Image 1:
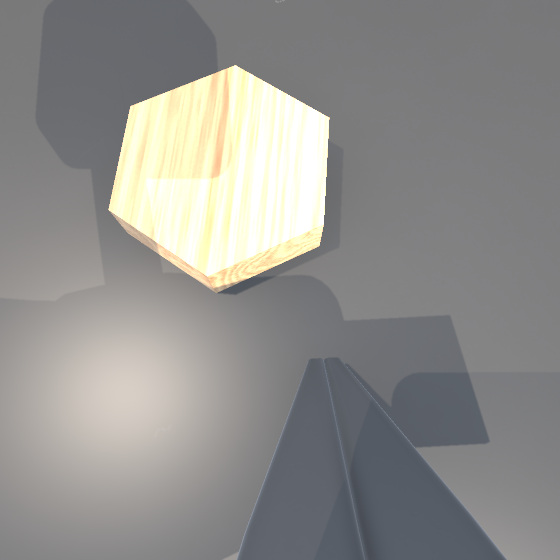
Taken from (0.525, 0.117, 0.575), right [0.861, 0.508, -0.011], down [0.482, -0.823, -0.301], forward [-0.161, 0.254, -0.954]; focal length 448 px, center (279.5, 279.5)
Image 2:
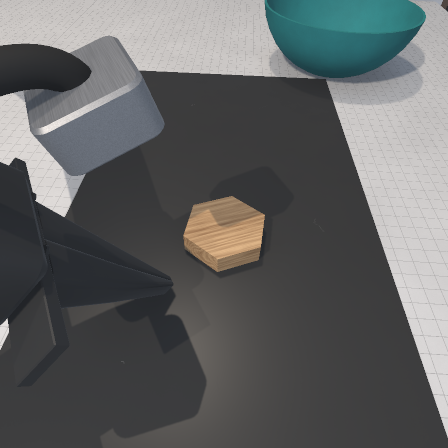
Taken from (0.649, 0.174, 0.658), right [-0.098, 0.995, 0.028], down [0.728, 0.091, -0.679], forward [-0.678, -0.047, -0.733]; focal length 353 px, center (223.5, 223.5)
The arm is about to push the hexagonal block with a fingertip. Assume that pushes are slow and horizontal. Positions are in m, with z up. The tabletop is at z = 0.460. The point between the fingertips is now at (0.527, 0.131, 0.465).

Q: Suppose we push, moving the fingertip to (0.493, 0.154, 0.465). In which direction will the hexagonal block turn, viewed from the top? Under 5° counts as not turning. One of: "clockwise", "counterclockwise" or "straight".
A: straight
